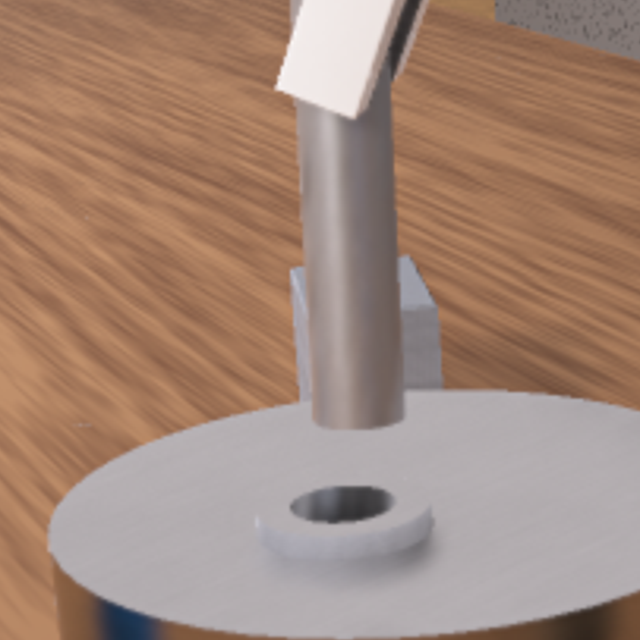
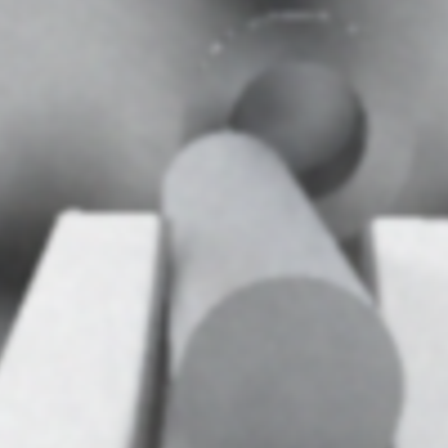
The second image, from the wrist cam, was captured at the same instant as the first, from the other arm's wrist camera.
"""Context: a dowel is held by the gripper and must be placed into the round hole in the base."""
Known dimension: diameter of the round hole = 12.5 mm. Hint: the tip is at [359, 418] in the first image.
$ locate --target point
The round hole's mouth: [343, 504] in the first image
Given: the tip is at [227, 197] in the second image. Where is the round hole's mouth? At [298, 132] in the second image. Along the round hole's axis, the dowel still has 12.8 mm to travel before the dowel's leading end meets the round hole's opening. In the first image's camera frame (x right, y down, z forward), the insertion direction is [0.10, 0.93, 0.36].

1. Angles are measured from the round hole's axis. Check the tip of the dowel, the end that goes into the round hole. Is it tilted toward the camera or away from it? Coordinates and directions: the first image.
Toward the camera
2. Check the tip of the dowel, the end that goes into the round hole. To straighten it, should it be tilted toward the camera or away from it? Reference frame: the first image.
Away from it
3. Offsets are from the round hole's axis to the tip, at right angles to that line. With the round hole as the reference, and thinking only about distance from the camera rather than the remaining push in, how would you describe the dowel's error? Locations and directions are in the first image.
Closer to the camera than the target
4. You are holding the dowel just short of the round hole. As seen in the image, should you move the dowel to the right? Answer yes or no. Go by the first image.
No
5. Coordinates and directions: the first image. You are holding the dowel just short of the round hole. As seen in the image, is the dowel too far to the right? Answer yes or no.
Yes
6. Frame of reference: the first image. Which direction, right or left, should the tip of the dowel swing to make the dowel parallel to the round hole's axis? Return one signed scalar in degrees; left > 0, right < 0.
-1
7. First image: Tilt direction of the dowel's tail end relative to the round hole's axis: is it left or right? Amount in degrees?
1° right
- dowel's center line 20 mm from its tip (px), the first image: [350, 245]
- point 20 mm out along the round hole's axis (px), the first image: [331, 342]
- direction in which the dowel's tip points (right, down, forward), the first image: [0.08, 0.95, 0.29]
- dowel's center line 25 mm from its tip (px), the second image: [244, 249]
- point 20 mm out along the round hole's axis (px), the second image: [302, 157]
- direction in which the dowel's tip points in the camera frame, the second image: [-0.09, -0.05, 0.99]
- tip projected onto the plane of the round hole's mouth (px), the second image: [231, 177]
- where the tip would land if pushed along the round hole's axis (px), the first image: [366, 522]
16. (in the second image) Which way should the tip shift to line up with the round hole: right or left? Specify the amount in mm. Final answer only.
6.0 mm right
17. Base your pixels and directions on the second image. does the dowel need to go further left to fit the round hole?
no
